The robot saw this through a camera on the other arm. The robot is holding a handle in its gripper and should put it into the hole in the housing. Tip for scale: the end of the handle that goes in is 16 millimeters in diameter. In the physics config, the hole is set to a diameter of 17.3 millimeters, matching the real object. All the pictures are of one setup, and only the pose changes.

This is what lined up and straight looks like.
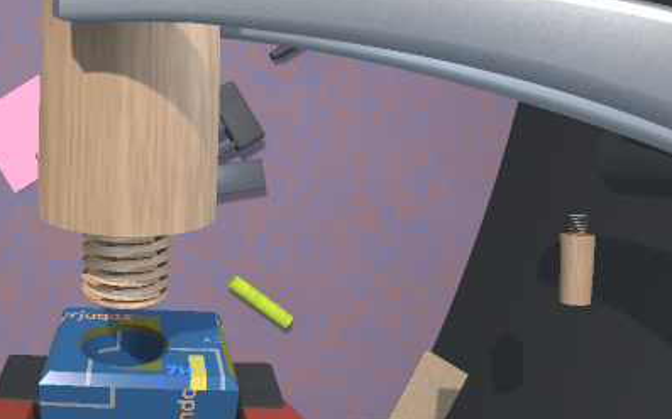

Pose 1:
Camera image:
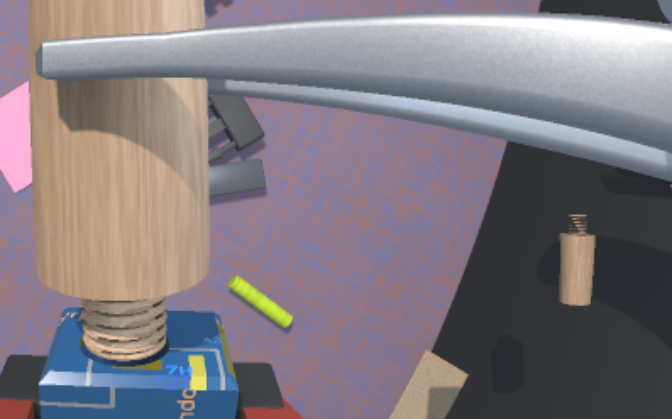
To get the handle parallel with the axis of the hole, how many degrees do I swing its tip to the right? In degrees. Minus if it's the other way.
-2

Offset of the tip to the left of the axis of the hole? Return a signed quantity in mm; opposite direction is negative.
0

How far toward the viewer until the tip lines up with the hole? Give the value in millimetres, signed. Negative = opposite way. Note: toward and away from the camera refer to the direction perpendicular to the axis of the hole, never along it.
0

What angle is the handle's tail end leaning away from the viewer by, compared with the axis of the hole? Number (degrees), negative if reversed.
-1
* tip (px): [125, 341]

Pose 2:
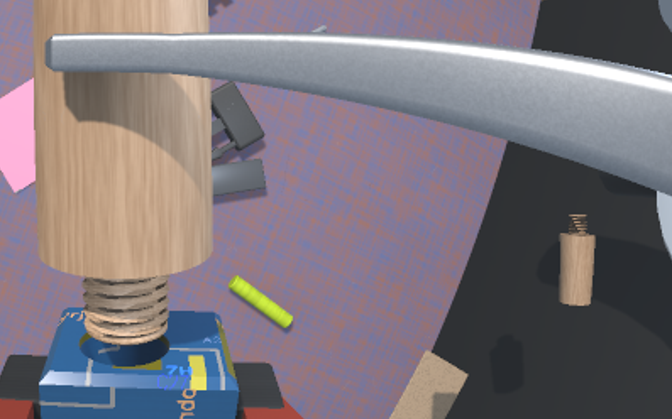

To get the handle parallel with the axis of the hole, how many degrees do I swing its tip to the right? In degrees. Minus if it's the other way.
-2

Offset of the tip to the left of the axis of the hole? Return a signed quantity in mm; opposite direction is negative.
0

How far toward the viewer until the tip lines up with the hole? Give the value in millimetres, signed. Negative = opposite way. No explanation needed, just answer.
0

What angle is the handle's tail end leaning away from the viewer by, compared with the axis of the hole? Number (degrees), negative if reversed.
0
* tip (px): [126, 327]

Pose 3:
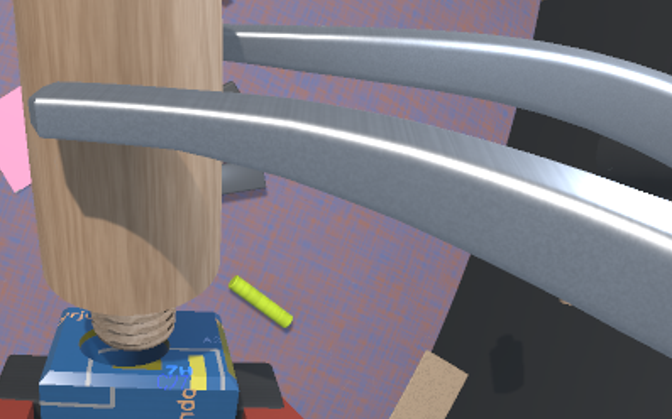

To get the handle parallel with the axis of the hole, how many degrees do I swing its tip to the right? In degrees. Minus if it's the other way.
-3

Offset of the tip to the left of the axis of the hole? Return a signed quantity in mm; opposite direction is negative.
-2

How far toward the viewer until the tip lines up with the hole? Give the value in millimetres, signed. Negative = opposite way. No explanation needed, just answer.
1

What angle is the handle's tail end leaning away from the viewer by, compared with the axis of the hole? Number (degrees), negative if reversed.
-17
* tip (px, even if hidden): [134, 323]

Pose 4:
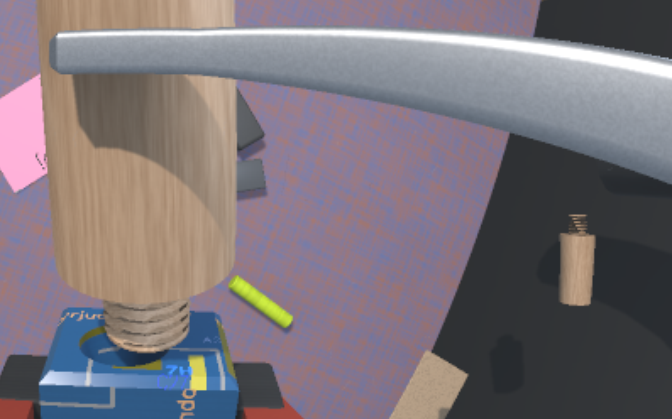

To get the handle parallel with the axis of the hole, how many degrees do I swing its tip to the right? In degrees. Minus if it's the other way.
-3

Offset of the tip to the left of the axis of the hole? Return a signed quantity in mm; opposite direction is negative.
-4

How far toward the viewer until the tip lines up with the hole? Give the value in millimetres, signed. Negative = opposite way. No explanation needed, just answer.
-1

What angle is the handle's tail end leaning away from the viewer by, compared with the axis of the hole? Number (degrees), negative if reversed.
-10
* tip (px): [147, 328]

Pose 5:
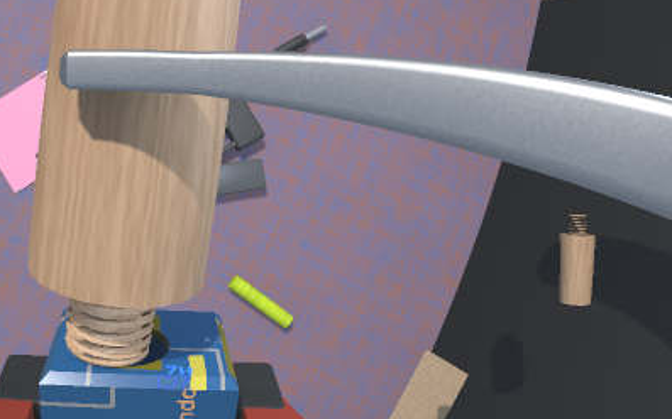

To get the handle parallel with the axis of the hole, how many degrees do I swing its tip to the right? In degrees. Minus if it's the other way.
5

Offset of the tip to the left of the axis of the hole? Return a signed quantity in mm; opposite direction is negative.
3

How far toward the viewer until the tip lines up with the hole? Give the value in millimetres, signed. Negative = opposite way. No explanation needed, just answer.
-3

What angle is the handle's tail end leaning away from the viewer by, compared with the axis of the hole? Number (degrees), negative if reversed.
-2
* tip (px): [107, 346]

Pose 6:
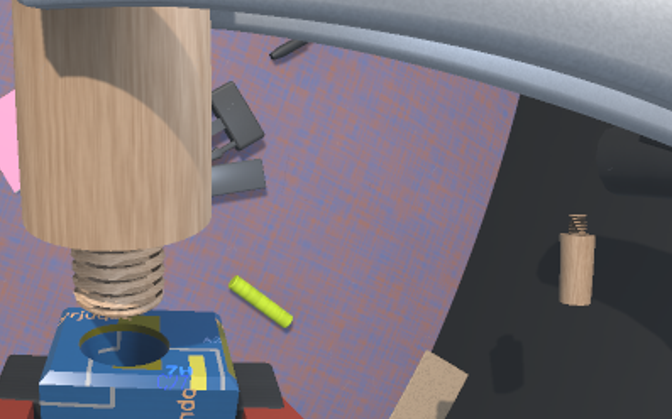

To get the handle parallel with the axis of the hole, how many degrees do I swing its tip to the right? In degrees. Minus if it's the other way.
-2

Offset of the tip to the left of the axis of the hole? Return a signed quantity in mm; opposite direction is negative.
1

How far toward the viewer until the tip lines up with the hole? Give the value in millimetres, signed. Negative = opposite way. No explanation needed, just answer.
-4

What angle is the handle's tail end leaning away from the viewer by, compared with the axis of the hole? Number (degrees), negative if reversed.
-6
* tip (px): [119, 295]

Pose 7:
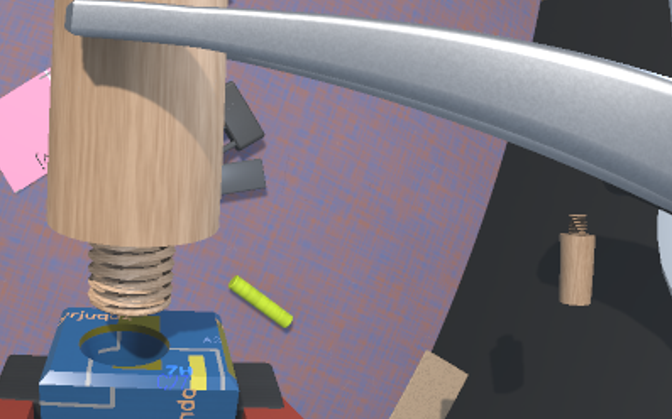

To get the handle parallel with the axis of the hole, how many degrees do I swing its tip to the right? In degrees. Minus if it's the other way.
1

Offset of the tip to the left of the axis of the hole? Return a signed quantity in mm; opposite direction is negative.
-1

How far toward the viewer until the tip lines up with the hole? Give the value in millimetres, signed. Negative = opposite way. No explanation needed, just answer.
2

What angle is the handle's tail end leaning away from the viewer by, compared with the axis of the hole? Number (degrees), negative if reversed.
0
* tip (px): [129, 300]
